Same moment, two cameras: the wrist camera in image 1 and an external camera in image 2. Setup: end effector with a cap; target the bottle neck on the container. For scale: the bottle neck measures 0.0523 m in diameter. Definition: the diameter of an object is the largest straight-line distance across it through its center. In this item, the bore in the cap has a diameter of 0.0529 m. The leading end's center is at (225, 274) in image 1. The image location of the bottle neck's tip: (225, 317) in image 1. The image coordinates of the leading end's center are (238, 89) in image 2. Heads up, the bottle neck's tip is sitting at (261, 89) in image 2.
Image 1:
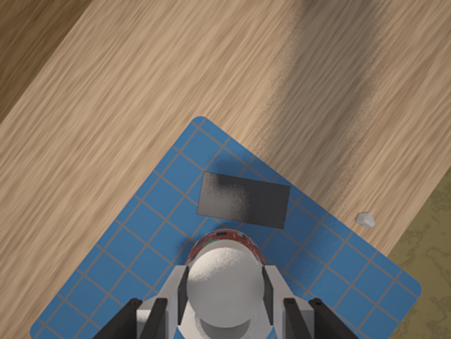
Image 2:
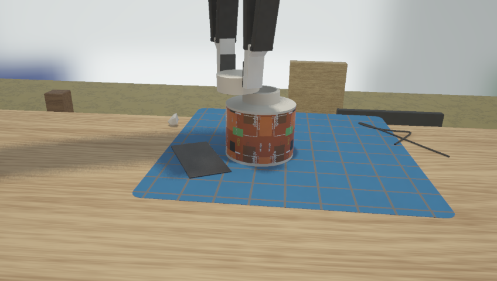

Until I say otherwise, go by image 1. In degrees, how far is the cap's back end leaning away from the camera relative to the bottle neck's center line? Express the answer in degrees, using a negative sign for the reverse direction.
-1.8
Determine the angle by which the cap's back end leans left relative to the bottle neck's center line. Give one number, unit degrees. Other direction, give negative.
0.0
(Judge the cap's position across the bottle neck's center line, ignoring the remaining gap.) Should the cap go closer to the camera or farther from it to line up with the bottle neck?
Farther
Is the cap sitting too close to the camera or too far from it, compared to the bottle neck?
Too close
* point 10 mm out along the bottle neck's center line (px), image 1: (225, 325)
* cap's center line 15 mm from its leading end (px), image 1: (225, 283)
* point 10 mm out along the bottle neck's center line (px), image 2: (261, 82)
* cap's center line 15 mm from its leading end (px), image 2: (238, 78)
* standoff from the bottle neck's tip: 3.4 mm
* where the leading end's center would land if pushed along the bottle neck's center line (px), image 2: (238, 92)
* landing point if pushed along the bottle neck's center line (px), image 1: (225, 272)
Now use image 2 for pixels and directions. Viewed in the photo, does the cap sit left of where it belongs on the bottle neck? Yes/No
Yes
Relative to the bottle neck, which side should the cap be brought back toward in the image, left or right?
Right
